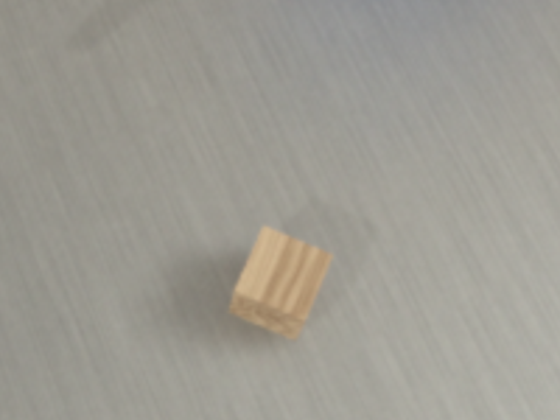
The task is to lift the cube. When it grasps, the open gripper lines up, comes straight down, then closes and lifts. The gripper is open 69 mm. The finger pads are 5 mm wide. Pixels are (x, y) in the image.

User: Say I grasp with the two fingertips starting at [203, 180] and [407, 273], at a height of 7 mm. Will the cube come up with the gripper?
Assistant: No.
